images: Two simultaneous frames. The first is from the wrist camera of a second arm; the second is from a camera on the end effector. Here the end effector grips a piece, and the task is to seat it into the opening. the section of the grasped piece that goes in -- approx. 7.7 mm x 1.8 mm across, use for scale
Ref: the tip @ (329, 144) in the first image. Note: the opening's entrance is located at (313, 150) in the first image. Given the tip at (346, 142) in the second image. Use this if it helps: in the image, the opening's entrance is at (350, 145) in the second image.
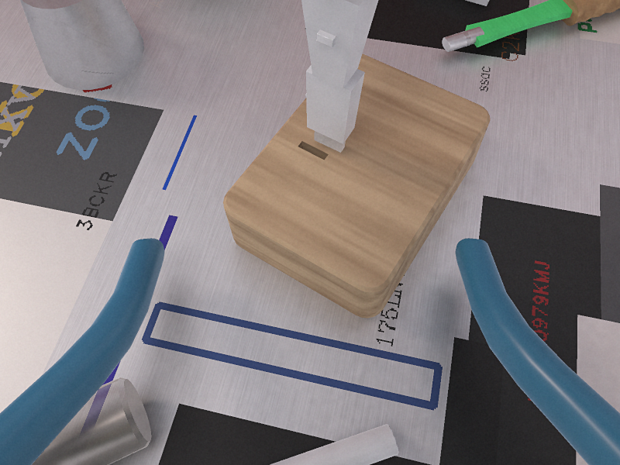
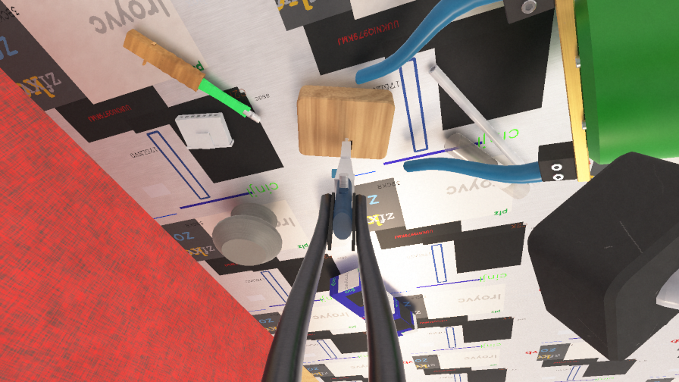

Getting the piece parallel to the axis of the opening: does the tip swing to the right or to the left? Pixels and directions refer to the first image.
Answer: Right
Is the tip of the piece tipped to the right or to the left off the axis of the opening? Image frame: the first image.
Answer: Left
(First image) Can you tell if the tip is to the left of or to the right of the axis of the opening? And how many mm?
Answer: Right, 4.1 mm
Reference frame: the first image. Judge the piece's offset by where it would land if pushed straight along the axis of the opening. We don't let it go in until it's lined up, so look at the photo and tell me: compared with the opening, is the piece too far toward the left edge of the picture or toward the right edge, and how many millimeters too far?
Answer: Toward the right edge, 4.1 mm
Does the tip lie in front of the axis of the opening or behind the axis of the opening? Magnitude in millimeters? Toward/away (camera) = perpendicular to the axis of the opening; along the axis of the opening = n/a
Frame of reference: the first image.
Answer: Behind, 0.9 mm
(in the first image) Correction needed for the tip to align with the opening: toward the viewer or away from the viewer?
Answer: Toward
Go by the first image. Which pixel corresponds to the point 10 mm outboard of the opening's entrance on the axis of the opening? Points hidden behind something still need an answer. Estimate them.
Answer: (312, 124)
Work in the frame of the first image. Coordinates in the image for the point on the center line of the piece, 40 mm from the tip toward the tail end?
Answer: (340, 13)
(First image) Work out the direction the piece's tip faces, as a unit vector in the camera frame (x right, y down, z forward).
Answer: [-0.02, 0.47, 0.88]
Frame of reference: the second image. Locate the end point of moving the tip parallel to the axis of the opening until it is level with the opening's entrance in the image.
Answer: (346, 141)
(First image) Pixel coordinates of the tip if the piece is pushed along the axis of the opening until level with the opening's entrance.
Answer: (329, 147)
